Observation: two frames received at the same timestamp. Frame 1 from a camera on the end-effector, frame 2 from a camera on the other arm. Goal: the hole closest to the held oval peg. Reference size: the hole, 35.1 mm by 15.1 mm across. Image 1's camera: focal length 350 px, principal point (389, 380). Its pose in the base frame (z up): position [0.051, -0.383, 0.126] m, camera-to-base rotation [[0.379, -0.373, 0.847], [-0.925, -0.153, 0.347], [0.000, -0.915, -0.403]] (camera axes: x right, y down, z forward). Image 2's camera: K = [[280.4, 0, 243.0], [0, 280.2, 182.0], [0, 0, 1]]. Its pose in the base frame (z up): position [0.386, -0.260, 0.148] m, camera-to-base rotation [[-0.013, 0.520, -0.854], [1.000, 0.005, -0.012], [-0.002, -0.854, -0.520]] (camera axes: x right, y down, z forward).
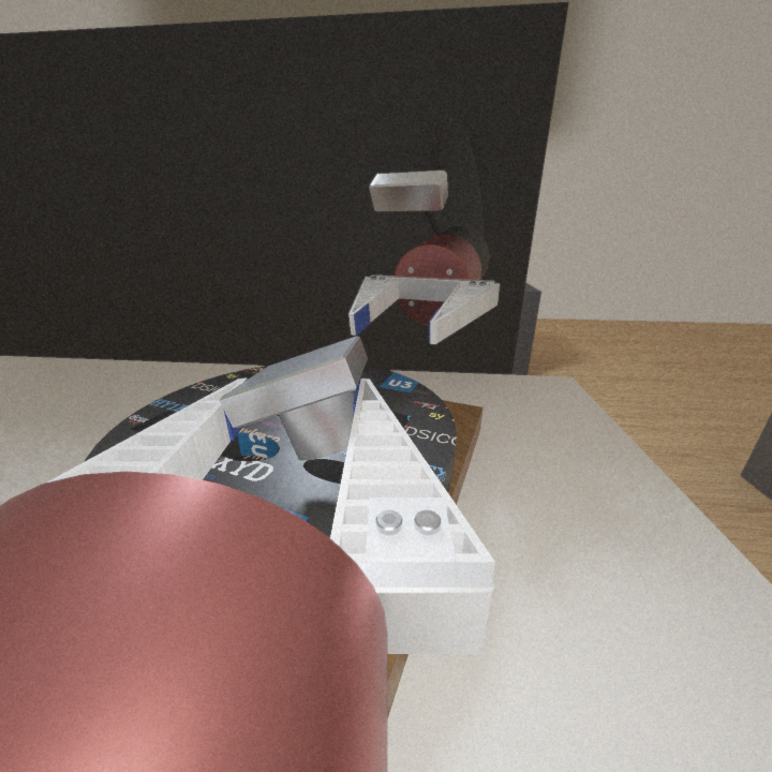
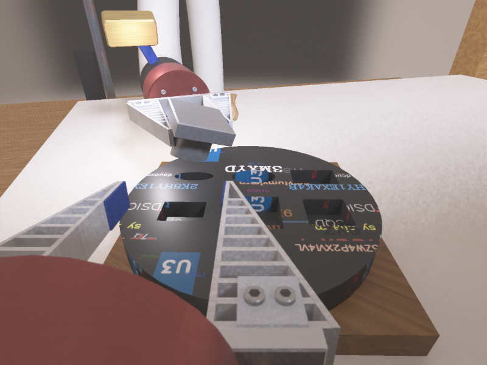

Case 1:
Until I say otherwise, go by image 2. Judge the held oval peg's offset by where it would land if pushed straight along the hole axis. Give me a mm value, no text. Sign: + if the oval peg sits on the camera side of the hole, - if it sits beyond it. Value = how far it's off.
-5.6
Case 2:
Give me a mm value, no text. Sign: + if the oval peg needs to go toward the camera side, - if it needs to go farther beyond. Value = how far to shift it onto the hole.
5.6
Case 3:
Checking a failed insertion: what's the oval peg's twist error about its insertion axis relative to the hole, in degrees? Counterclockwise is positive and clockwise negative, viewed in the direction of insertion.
22°
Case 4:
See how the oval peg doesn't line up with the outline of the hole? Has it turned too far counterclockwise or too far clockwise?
counterclockwise
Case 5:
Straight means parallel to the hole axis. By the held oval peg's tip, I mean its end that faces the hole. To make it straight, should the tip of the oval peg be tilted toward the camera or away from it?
The tip should be tilted 5° toward the camera.
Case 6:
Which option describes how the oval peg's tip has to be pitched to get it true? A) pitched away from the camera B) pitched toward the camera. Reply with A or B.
B
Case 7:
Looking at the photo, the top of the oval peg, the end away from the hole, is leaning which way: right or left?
right
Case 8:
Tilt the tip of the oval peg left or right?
Right
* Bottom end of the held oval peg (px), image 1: (334, 447)
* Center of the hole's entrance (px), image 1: (335, 471)
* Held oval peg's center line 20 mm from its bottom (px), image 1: (317, 406)
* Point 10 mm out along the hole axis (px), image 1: (334, 453)
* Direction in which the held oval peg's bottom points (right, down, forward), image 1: [0.32, 0.91, 0.25]
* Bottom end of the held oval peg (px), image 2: (189, 156)
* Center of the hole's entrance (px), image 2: (194, 176)
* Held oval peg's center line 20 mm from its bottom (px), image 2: (195, 136)
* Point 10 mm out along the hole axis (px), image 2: (192, 166)
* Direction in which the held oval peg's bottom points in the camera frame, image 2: [-0.35, 0.79, 0.50]
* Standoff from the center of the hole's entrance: 17.5 mm
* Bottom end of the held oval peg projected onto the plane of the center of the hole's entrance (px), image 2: (191, 173)
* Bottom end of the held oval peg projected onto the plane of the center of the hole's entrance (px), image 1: (336, 479)
